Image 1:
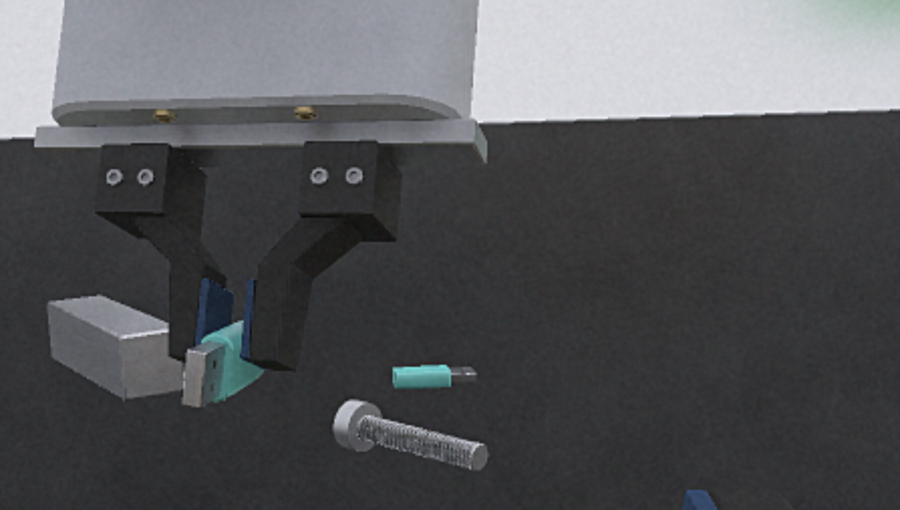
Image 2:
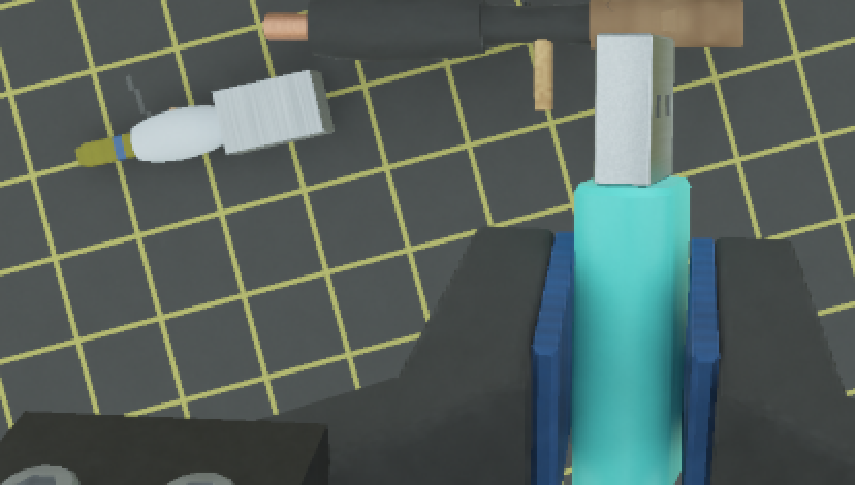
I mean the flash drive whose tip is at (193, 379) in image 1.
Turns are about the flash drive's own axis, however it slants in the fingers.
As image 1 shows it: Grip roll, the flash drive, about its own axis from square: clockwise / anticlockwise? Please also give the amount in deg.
Clockwise, 9°
